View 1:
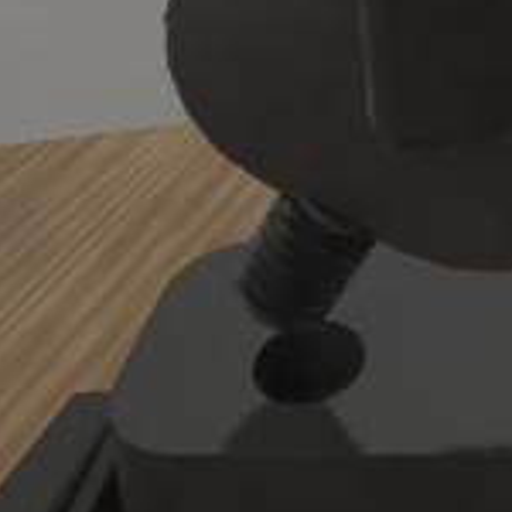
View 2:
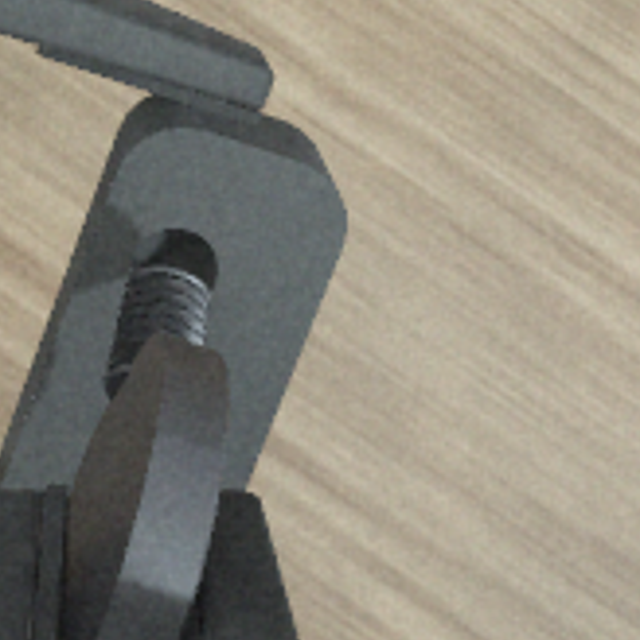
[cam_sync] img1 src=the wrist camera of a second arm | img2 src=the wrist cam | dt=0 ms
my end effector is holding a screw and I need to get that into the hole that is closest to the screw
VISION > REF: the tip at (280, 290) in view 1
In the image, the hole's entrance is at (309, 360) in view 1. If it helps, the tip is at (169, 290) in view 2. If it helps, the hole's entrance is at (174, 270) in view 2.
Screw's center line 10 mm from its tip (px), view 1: (330, 212)
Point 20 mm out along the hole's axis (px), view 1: (296, 179)
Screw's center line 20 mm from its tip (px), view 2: (134, 467)
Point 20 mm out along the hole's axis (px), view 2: (182, 360)
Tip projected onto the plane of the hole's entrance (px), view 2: (166, 253)
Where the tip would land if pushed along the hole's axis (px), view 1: (287, 372)
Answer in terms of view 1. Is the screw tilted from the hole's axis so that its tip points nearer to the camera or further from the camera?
Further
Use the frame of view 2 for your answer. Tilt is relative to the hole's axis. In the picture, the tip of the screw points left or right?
right
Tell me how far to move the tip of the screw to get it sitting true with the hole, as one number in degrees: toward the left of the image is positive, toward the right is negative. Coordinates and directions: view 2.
14°
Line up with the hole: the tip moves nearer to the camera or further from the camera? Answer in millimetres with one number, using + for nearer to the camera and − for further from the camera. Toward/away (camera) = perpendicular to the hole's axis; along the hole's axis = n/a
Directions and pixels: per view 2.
-2
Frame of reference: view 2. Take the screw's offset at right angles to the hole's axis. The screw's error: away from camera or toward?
Toward the camera.
